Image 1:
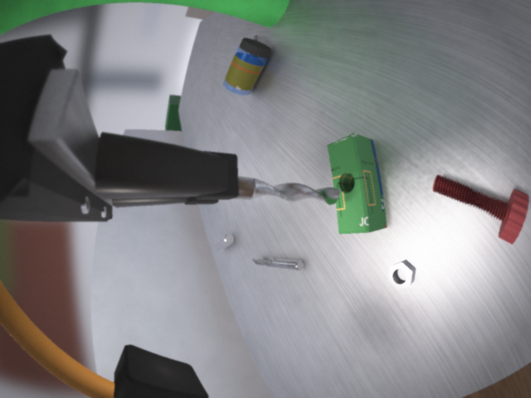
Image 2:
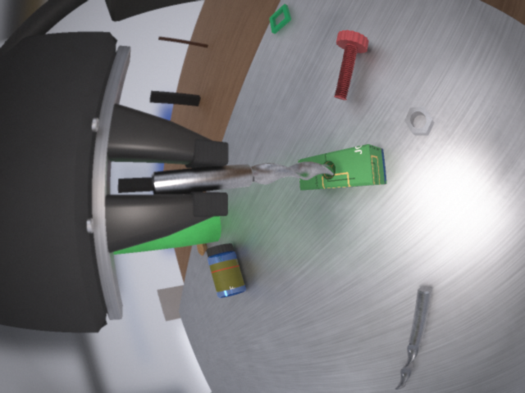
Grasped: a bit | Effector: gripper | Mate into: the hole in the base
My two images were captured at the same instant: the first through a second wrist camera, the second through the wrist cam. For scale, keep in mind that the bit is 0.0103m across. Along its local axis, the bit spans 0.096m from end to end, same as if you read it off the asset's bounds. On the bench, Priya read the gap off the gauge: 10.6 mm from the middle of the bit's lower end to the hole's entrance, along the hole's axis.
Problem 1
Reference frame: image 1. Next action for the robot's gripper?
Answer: Swing the bit's rear end 4° toward the bottom of the picture and 4° to the near side, pivoting on its leading end. Move the bit 8.8 mm toward the top of the picture. Then guide it straight in.
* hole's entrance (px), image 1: x=346, y=182
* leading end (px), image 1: x=335, y=196
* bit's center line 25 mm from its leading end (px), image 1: x=301, y=193
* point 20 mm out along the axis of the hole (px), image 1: x=324, y=181
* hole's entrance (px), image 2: x=327, y=170
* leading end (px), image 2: x=328, y=169
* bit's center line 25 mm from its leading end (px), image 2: x=296, y=171
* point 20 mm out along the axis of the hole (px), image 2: x=307, y=169
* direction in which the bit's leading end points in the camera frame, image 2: [0.87, -0.12, 0.49]
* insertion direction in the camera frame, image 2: [0.82, -0.06, 0.56]
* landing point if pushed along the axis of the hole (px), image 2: x=338, y=170
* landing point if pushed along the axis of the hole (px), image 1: x=346, y=196
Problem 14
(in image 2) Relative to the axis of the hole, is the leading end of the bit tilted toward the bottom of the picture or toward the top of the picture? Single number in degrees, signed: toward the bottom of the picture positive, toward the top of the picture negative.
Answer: -4
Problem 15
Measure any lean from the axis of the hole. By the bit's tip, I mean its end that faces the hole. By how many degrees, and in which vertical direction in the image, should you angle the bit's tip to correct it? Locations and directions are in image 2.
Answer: 4° down
